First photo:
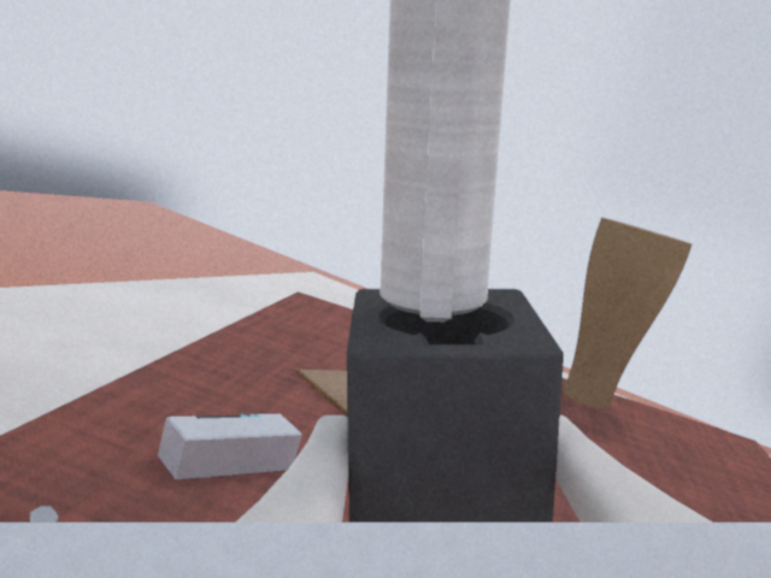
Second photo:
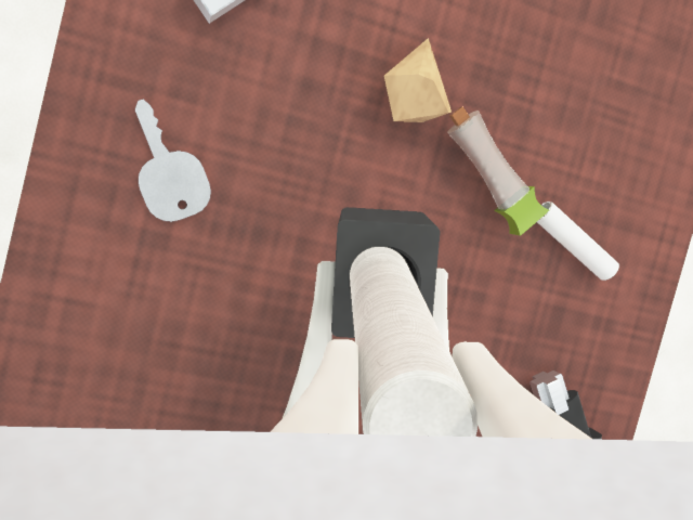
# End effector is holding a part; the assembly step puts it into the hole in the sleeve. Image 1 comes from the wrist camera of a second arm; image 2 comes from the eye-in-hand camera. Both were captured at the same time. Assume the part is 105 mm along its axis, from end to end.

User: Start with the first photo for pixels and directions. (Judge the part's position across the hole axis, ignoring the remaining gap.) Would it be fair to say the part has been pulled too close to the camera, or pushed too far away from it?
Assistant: pushed
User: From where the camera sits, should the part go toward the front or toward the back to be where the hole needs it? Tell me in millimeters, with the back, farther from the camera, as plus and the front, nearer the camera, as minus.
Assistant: -2.5 mm
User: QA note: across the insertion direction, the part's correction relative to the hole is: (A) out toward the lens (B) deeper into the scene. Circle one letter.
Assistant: A
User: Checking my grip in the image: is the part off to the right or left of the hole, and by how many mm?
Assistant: Left, 2.3 mm
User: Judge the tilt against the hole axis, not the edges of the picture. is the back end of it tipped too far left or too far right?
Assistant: right
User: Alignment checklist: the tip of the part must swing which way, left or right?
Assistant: right
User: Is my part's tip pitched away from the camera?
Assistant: Yes.
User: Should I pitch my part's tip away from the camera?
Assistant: No.
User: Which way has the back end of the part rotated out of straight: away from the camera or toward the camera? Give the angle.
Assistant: Toward the camera, 2°
